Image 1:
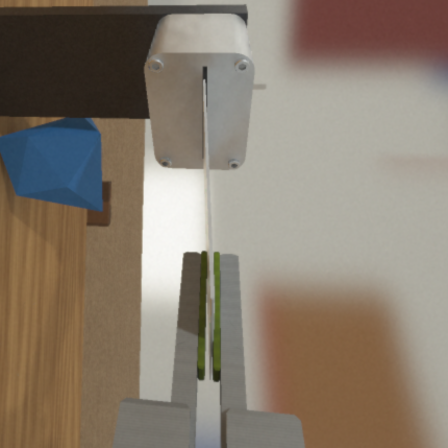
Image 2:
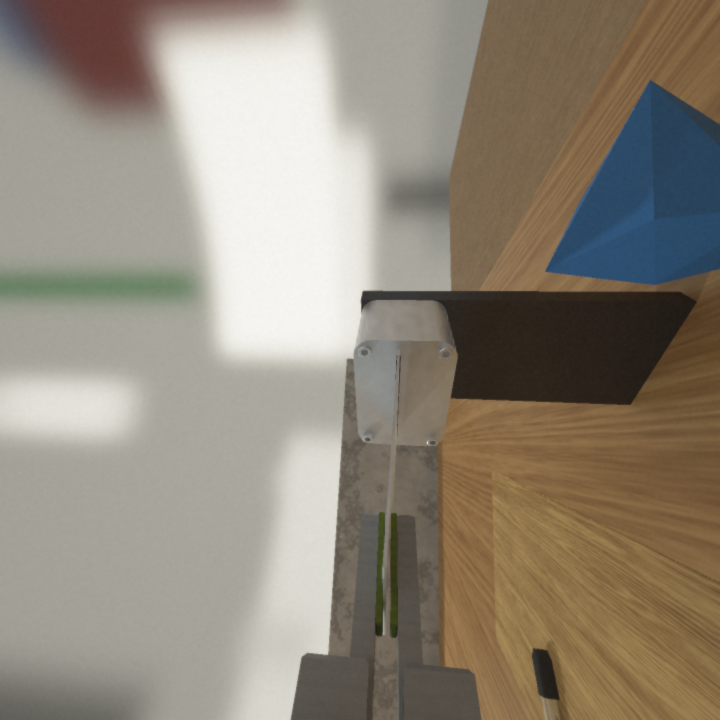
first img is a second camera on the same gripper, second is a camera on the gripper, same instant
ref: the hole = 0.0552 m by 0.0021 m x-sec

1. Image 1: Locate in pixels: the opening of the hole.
[204, 117]
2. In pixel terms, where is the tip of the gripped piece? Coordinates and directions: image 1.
[204, 128]
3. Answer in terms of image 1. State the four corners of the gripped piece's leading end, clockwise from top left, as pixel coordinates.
[203, 82], [205, 82], [205, 165], [203, 165]
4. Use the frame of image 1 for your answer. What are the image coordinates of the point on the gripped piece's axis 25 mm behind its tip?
[205, 168]
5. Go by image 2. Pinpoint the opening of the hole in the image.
[396, 400]
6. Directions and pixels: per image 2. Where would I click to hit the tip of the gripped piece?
[397, 395]
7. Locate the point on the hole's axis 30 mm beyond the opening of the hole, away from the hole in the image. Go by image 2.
[396, 448]
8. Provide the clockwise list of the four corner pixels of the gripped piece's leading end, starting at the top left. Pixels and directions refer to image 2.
[397, 352], [399, 352], [397, 430], [395, 430]
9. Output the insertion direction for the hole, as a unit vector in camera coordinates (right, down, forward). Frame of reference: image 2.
[0.10, -0.60, 0.80]
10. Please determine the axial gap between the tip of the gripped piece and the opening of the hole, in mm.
1.6
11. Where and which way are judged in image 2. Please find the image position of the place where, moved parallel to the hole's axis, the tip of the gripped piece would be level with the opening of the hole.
[397, 392]
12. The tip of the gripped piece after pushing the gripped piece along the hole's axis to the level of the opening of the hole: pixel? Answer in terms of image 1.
[204, 125]
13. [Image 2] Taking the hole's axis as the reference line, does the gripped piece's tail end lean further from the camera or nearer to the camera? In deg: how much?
1° further
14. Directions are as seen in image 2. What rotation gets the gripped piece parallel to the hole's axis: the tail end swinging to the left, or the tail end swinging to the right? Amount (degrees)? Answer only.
2° right
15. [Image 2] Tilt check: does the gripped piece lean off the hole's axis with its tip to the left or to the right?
Right
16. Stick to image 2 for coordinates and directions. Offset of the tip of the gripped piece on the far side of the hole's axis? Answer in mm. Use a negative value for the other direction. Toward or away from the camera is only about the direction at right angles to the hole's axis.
-5.1
